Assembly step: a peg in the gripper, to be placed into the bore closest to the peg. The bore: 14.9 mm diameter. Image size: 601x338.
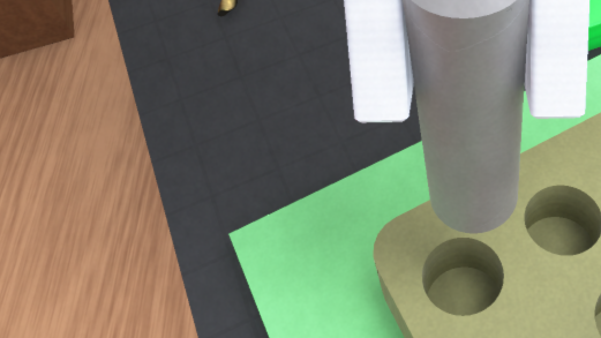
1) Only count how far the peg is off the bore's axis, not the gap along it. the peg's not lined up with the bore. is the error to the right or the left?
to the right
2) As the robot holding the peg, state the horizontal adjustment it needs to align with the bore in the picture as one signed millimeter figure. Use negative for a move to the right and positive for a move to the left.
+2 mm
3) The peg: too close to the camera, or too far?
Too far
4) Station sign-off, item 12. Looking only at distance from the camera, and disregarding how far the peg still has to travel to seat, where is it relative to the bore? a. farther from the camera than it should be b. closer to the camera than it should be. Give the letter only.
a
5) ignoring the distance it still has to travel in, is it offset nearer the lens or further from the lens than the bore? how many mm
further from the lens, 3 mm
